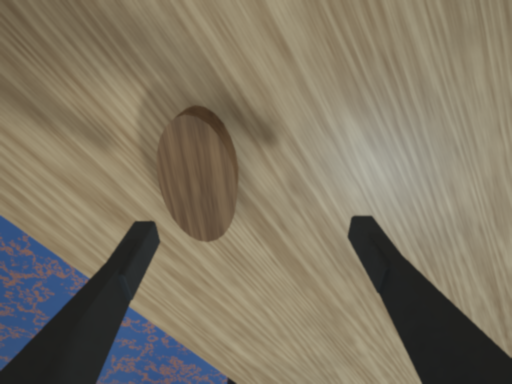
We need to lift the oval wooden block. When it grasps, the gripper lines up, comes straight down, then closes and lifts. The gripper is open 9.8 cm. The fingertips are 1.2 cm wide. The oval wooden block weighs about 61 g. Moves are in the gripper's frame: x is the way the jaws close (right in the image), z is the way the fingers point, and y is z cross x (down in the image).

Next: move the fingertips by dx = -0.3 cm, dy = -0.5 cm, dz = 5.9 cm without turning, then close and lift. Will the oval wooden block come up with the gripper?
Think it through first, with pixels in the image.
Open fingertips: (178, 175) and (316, 172)
Their height above the table: 0.9 cm
Way in: a finger hits the oval wooden block at (171, 198).
Answer: No.

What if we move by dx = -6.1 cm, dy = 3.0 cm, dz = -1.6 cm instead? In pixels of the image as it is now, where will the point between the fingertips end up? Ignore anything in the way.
(136, 298)

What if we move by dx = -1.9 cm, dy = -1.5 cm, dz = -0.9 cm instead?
(211, 215)

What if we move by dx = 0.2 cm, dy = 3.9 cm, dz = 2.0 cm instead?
(257, 258)

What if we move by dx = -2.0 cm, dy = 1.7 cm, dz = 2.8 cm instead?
(223, 225)
